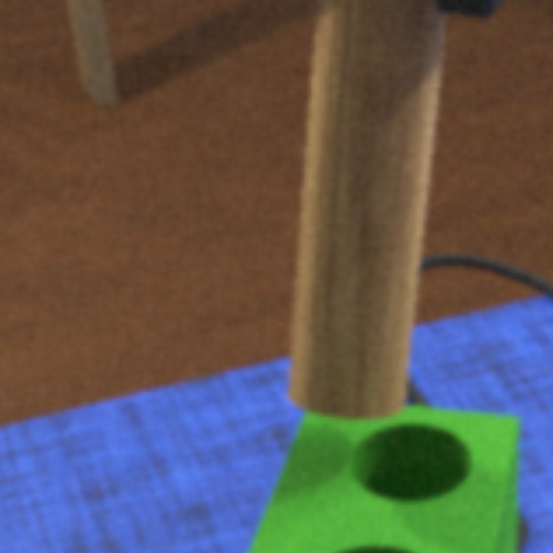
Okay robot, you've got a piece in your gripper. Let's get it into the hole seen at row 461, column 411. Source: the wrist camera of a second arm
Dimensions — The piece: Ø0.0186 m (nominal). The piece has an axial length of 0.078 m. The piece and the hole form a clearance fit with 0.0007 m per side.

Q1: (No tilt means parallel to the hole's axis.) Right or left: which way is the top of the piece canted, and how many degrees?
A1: Right, 8 degrees
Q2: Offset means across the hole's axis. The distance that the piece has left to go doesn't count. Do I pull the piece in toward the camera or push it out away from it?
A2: Pull it in toward the camera, 4.4 mm.
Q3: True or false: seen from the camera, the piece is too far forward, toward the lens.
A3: False
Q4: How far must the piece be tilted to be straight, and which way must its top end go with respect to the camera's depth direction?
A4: 19 degrees, top end toward the camera
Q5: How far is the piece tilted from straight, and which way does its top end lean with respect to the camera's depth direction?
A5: 19 degrees, top end away from the camera
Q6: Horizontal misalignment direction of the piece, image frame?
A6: left
